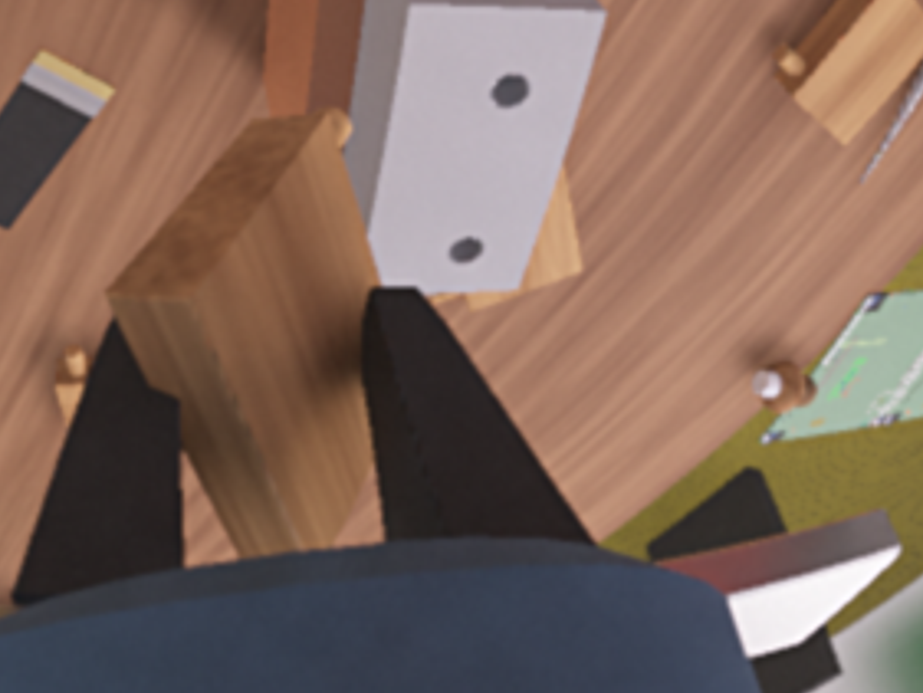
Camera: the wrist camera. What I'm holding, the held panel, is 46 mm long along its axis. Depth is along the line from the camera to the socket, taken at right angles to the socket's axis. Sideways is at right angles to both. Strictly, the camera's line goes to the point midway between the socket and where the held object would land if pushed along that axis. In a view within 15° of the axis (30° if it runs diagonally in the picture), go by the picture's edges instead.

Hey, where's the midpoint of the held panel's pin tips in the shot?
[364, 217]
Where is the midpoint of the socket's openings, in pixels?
[487, 176]
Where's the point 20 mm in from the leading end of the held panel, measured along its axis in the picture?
[311, 307]
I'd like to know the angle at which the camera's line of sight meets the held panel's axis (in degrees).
42
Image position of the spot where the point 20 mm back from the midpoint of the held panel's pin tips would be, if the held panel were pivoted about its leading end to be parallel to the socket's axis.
[390, 321]
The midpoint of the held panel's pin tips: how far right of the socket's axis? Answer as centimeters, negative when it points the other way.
-1.96
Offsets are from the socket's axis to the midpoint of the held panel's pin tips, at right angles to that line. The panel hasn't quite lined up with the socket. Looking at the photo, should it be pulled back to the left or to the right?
It should be pulled back to the right.
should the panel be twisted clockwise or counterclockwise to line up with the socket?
clockwise
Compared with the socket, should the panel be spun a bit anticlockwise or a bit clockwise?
clockwise
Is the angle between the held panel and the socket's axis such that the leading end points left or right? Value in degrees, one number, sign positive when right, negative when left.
27
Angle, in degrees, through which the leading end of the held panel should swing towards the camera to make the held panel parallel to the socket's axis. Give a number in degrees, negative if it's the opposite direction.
14
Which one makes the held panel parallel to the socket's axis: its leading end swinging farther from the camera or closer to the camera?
closer
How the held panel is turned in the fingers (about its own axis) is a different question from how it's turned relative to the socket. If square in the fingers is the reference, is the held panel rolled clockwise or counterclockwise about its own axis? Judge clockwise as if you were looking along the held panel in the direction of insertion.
counterclockwise
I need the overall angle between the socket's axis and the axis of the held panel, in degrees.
30
